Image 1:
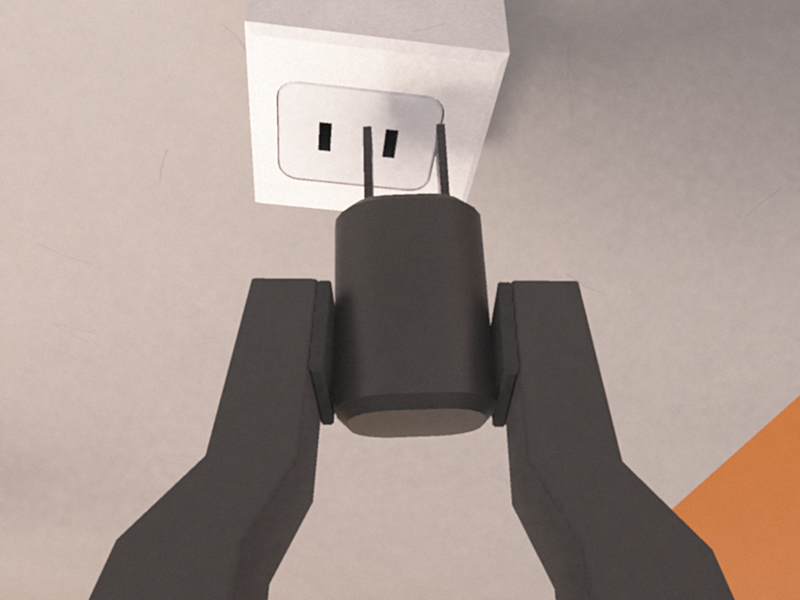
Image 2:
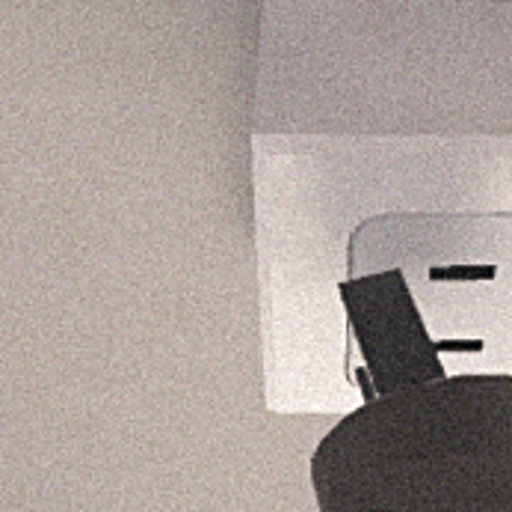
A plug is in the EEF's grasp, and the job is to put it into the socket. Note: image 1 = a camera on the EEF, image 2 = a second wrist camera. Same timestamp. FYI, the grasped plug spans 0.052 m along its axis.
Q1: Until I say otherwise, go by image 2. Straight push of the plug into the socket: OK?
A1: Not yet. Tilt the plug's rear end 12° left and 3° away from the camera, pivoting on its tip. Turn it 8° clockwise, as seen from its rear end. Move the plug 9 mm right and 9 mm away from the camera. Then push it straight in.
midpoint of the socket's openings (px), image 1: [357, 140]
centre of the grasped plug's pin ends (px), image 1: [403, 134]
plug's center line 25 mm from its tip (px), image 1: [409, 261]
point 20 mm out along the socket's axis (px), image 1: [351, 217]
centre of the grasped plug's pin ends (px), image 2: [375, 322]
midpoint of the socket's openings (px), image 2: [457, 311]
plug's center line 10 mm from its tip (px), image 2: [403, 393]
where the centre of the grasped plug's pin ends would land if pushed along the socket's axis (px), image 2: [371, 264]
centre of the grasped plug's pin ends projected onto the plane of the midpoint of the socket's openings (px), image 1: [404, 104]

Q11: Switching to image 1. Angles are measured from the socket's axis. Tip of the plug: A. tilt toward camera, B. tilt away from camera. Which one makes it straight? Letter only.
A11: B

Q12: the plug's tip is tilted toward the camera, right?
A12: yes

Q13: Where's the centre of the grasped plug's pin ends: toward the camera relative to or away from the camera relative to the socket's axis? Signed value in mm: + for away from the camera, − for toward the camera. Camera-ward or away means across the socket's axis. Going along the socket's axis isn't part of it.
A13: -9
